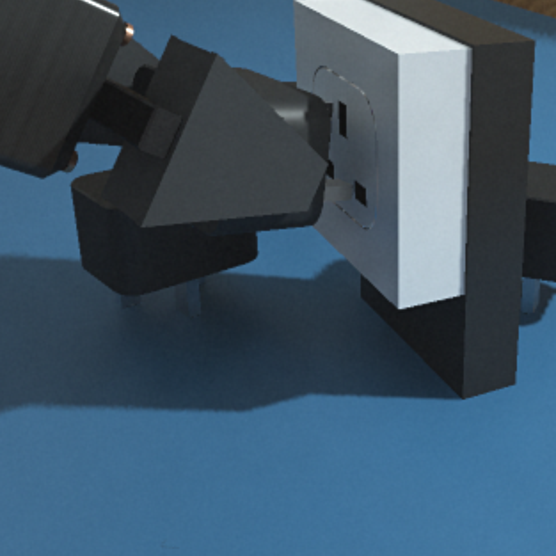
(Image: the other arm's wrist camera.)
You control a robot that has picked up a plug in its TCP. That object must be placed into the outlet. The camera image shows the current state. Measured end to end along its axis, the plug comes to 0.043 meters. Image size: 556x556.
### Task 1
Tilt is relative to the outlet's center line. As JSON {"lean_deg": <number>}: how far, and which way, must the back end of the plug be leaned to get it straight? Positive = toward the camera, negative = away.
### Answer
{"lean_deg": -15}
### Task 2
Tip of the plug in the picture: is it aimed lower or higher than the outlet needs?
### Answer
lower
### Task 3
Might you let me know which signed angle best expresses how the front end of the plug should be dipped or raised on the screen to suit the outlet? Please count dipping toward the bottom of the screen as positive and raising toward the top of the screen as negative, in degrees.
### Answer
-5°
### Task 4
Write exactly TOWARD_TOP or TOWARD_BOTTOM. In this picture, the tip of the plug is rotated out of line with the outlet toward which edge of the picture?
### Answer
TOWARD_BOTTOM
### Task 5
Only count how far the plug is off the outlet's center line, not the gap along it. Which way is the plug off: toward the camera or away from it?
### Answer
Away from the camera, 3 mm.
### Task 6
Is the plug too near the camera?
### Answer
No
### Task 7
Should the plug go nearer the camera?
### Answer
Yes
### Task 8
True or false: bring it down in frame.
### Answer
True
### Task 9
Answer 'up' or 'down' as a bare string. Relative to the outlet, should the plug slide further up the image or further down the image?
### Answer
down
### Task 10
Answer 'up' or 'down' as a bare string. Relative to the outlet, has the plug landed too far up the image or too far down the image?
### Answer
up
